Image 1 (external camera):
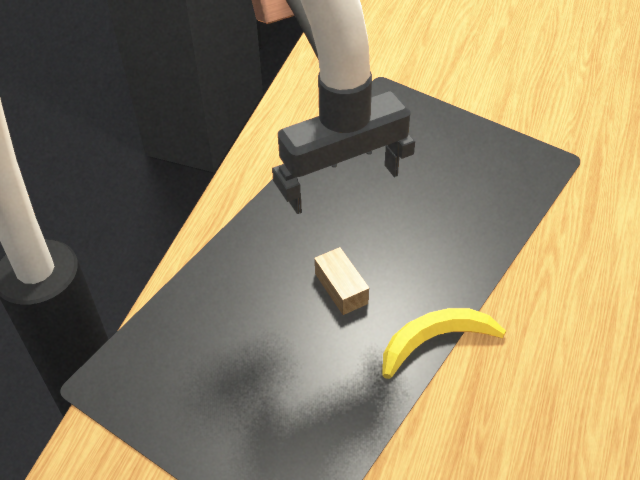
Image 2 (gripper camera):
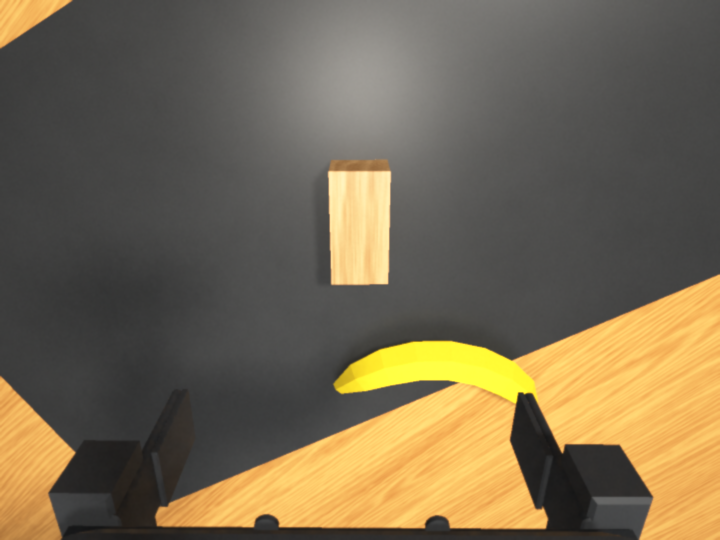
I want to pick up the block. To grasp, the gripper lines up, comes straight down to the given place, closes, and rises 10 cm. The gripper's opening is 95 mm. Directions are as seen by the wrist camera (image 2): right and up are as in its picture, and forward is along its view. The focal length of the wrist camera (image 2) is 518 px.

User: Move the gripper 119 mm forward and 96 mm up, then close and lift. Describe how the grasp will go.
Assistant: It's held firmly, and lifts cleanly.

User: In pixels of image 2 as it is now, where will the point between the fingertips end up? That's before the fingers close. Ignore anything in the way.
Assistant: (355, 168)

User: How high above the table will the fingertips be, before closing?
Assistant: 15 mm
